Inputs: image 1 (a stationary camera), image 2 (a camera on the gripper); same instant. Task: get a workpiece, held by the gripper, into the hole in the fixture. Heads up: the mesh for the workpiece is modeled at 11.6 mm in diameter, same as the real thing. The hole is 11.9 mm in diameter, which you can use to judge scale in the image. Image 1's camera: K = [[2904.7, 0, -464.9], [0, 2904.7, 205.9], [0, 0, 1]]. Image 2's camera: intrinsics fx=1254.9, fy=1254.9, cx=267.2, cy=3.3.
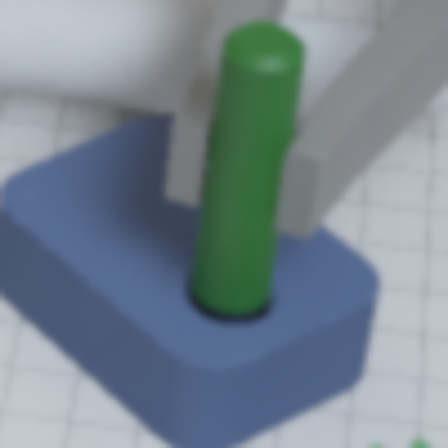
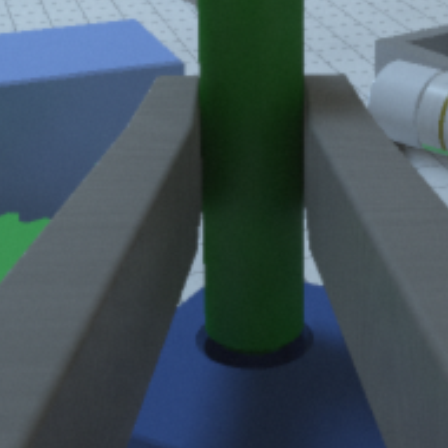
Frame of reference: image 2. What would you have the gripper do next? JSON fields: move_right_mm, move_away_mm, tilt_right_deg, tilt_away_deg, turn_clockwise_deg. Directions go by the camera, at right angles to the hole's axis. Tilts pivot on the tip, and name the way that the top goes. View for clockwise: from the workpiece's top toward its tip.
{"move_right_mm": 0.0, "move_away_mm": -0.1, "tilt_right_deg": 0, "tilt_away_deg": 0, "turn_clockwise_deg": 0}
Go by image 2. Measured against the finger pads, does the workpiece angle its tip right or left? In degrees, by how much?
0.0°
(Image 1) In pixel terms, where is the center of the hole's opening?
(230, 294)
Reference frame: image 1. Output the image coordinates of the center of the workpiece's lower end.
(230, 294)
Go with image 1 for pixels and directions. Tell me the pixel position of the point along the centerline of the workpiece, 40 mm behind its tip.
(260, 80)
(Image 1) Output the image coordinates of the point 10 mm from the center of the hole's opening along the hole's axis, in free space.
(237, 243)
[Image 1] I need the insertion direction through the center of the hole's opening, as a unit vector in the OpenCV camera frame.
[0.05, 0.77, 0.64]
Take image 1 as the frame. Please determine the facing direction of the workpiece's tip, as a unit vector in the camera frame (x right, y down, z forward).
[0.05, 0.77, 0.63]
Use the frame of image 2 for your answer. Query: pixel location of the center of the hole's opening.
(254, 337)
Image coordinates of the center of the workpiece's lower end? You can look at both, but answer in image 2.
(254, 335)
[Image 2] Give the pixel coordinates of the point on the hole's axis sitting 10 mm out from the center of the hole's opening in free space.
(253, 259)
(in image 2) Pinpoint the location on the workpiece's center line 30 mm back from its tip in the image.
(251, 92)
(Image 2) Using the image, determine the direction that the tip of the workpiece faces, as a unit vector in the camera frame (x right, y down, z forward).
[0.01, 0.97, 0.26]
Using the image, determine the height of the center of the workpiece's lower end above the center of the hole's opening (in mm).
0.2 mm
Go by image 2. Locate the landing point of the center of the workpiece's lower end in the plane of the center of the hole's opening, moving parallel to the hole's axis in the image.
(254, 336)
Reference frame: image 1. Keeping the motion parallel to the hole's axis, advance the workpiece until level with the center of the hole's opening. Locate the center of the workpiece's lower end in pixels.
(230, 295)
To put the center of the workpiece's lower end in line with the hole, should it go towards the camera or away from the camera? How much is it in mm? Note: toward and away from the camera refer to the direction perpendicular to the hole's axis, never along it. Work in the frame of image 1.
Away, 0.1 mm
